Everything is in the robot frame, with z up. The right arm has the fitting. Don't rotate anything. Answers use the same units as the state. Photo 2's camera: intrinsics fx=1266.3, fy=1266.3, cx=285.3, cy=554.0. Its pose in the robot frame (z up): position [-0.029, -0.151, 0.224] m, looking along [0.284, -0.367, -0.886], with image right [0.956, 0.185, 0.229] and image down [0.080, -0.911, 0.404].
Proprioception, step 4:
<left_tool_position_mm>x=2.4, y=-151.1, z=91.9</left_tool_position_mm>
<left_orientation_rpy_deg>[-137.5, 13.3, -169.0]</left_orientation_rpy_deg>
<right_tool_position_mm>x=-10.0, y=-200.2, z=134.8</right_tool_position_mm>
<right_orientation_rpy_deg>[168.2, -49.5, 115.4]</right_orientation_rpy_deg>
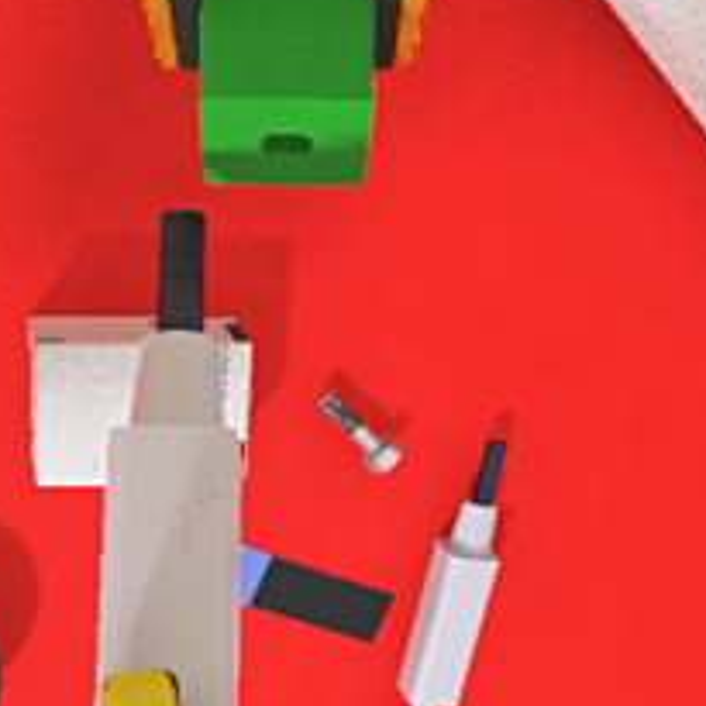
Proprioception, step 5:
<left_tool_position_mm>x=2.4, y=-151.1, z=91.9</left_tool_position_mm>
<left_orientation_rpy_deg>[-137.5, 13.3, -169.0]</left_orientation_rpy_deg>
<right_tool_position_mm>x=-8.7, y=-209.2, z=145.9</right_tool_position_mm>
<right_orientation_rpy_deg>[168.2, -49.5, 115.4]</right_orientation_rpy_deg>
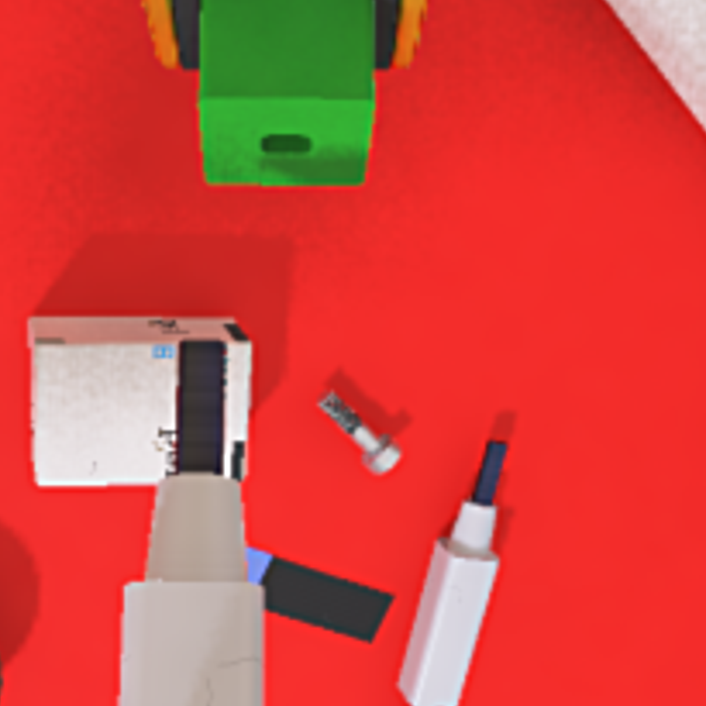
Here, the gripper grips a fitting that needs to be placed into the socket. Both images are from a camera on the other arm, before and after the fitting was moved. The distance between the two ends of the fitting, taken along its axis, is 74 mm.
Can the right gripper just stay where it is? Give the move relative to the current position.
x=0.0, y=0.0, z=0.0

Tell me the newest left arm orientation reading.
[-137.5, 13.3, -169.0]
